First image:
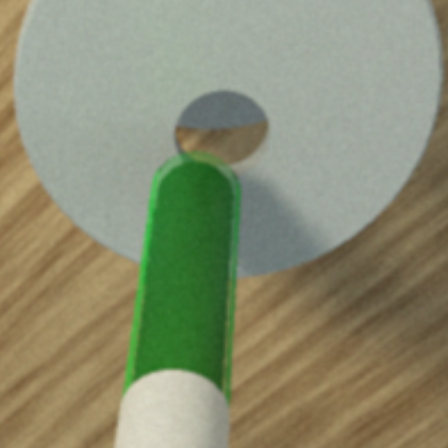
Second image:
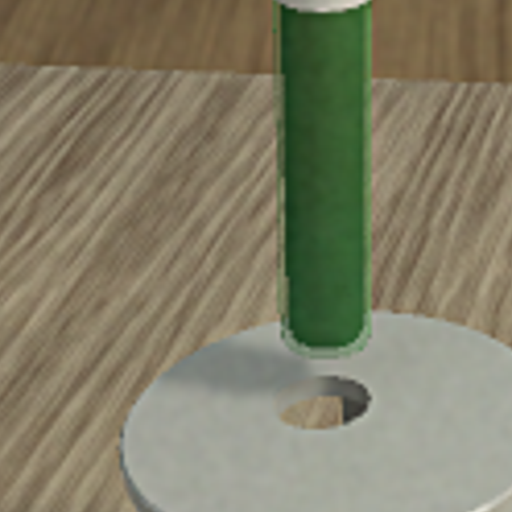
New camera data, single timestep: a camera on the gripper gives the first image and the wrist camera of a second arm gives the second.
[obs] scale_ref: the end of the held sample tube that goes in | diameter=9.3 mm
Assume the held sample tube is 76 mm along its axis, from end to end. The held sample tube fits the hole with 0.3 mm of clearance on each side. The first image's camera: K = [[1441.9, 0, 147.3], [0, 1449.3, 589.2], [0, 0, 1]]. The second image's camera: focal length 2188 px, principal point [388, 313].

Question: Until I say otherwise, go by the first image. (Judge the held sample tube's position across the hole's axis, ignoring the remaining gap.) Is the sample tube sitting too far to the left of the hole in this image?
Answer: Yes

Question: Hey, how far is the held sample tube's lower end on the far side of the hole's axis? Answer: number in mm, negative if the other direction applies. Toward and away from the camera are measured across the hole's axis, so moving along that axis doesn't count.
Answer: 3.0

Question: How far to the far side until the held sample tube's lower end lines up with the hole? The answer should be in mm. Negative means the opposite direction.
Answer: -3.0

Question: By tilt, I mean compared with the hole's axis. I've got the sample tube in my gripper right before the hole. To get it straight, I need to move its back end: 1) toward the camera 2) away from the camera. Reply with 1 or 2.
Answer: 2

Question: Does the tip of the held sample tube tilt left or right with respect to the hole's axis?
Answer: right

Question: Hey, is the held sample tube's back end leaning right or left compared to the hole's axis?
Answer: left
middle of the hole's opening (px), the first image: [222, 135]
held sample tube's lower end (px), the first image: [196, 188]
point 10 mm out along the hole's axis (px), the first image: [225, 187]
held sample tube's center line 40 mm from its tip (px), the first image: [173, 434]
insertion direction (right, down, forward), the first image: [0.00, -0.73, 0.68]
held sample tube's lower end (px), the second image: [325, 338]
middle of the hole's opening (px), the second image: [321, 402]
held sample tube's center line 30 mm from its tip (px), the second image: [323, 66]
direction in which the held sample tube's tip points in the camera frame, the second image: [-0.01, 0.87, 0.49]
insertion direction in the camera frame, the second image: [0.07, 0.86, 0.50]
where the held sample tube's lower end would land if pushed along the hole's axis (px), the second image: [330, 380]
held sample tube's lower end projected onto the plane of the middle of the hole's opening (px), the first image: [195, 163]
